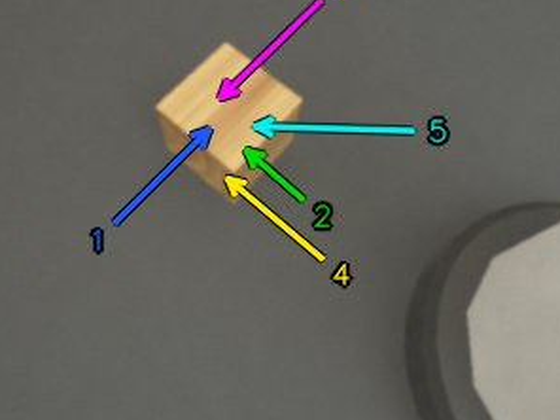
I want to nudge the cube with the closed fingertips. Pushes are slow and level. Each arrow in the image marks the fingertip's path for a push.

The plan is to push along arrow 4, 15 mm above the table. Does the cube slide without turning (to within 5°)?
No
